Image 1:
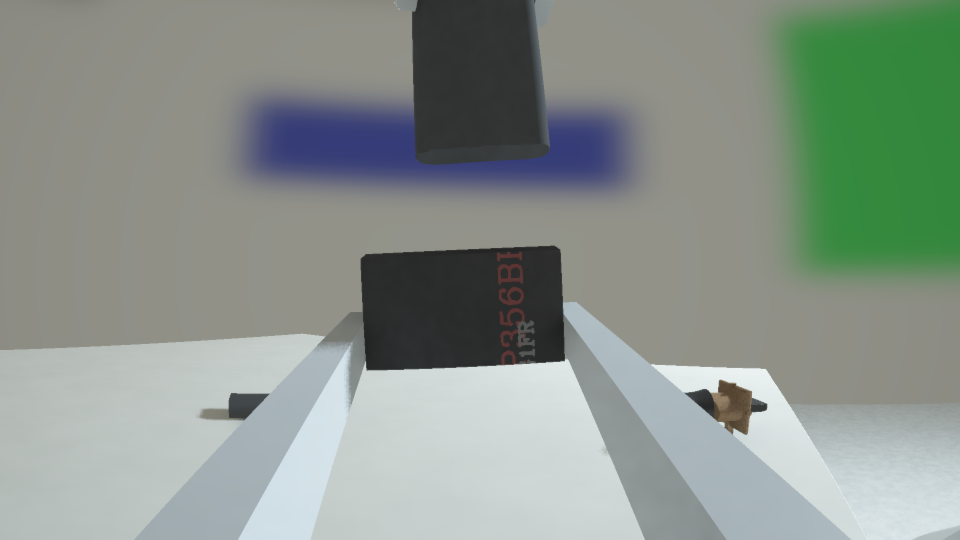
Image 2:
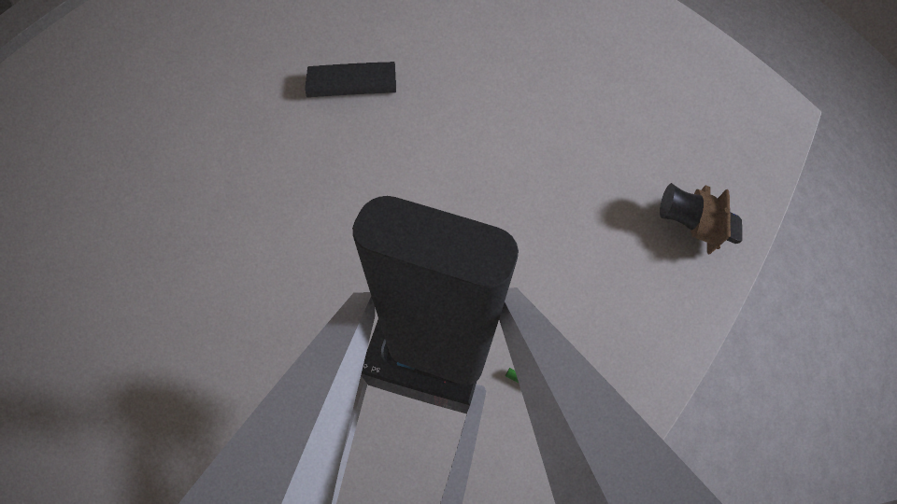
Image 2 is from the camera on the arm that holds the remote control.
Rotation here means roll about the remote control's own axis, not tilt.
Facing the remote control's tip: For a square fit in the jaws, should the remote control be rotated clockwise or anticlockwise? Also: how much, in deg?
Clockwise, 22°
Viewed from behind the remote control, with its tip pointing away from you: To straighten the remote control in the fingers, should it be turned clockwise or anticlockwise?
Anticlockwise
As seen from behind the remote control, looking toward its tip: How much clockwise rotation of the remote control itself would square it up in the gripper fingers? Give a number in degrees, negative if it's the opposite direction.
-22
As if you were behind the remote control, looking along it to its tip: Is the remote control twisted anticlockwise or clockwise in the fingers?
Clockwise
